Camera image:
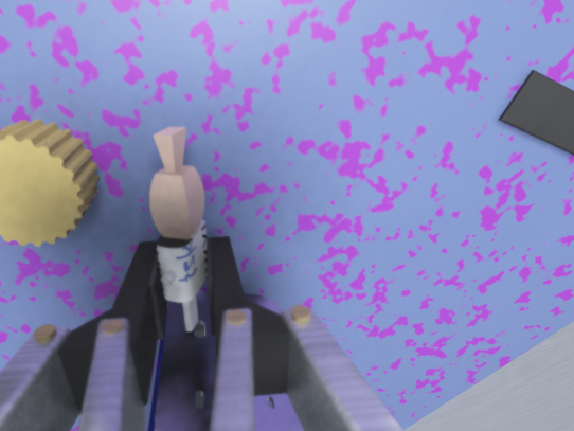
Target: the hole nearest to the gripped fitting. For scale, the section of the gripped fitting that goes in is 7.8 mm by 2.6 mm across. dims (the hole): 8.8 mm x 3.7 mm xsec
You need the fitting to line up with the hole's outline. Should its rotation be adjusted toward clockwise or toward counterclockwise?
It should be adjusted toward counterclockwise.
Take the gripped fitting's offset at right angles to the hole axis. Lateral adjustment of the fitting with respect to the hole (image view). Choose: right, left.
Right
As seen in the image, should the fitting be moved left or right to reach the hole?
Right
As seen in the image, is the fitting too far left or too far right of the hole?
Too far left
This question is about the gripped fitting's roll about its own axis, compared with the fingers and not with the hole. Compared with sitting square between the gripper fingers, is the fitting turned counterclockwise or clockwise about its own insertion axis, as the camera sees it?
Clockwise
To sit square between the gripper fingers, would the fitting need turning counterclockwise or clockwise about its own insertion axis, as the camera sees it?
Counterclockwise
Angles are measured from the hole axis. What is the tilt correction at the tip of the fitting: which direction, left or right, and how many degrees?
Left, 11.4°
